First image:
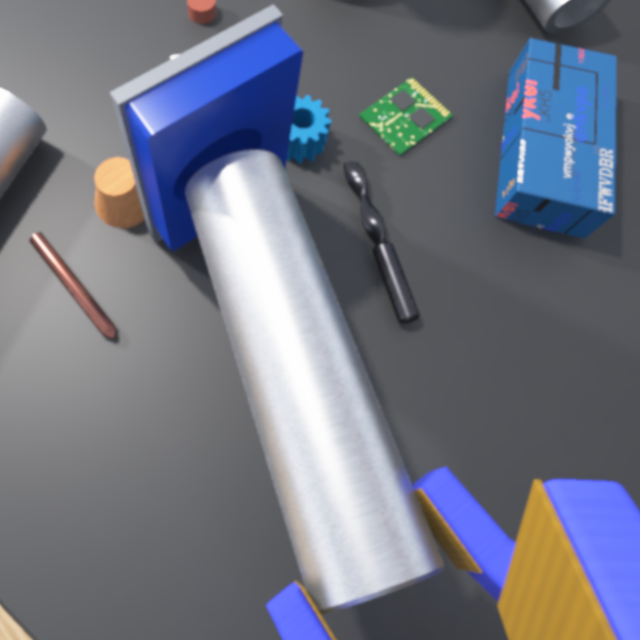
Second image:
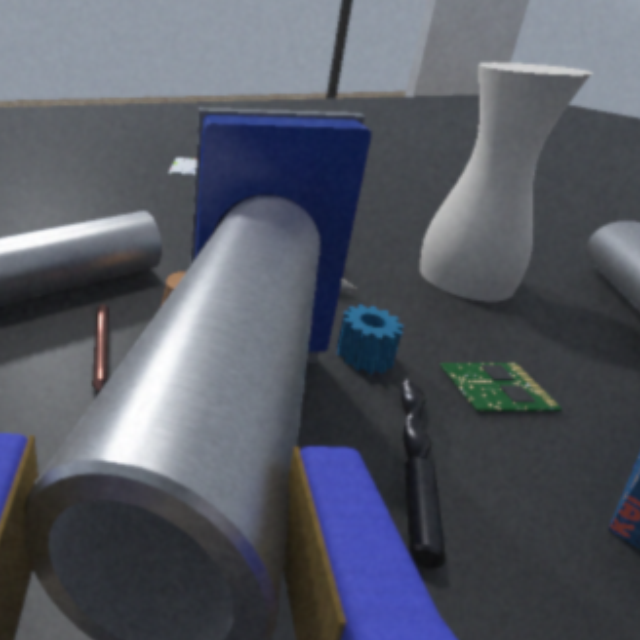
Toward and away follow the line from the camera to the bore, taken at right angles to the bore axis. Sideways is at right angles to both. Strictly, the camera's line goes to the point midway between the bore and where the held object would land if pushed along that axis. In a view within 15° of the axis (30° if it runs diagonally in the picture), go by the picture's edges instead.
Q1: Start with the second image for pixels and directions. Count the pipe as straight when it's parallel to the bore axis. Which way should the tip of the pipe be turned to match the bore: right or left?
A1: Left

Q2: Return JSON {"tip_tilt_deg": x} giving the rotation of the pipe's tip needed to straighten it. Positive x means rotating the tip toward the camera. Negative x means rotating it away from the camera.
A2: {"tip_tilt_deg": 12}

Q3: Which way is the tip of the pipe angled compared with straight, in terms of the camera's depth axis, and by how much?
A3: Away from the camera, 12°

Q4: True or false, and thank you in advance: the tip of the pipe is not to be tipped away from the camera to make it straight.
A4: True

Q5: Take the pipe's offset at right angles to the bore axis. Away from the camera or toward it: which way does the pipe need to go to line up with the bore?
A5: away

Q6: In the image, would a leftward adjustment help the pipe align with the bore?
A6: Yes

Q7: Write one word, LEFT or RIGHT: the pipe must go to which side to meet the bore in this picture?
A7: LEFT

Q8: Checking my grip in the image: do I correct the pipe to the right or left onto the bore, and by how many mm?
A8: Left, 2 mm
